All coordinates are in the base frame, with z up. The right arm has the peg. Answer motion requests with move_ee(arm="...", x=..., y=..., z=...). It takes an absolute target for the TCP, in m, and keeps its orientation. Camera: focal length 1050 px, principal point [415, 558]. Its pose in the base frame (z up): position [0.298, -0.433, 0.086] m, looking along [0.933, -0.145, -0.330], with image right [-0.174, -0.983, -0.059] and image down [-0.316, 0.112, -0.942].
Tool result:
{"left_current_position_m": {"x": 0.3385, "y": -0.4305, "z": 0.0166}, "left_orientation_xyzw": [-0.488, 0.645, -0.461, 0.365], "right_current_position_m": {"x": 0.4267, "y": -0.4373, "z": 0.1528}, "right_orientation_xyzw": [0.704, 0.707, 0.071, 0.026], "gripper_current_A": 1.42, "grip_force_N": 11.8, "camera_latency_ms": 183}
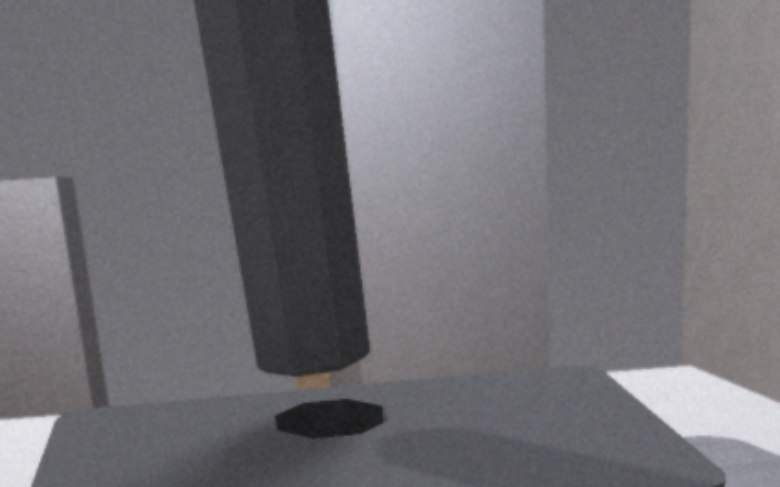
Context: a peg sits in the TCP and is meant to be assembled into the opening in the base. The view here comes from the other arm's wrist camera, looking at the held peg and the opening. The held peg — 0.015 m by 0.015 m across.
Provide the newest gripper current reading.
1.42 A
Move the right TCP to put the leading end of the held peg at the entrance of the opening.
move_ee(arm="right", x=0.4279, y=-0.4392, z=0.1445)
